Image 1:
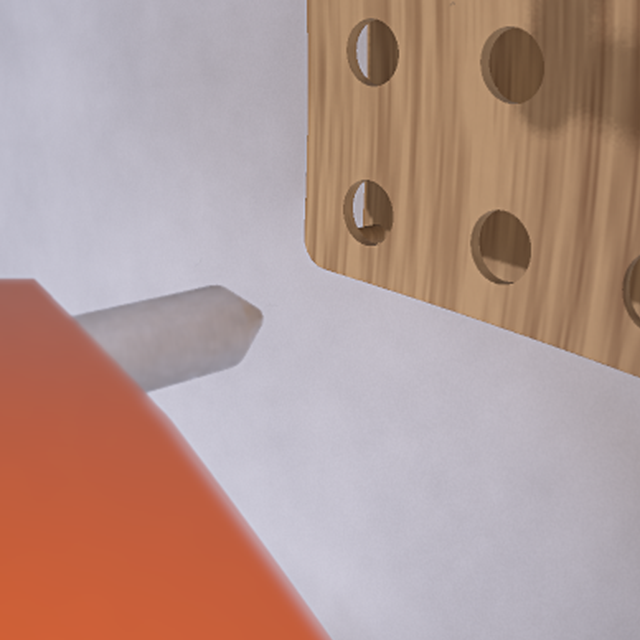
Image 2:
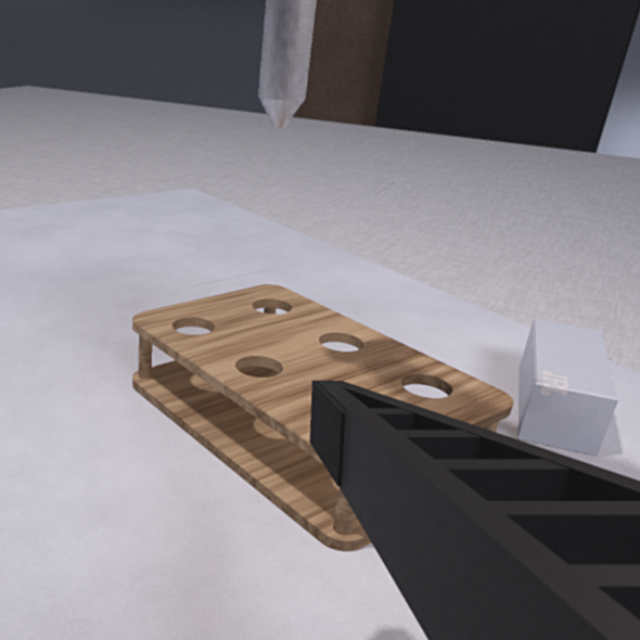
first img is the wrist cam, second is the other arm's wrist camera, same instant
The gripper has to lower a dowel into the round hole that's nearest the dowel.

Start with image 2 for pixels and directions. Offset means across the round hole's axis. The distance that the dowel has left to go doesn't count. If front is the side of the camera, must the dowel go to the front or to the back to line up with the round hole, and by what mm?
To the back, 0.6 mm.
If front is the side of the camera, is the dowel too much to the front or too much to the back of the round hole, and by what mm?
Too much to the front, 0.6 mm.
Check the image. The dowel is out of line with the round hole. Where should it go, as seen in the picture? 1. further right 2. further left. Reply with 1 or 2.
1
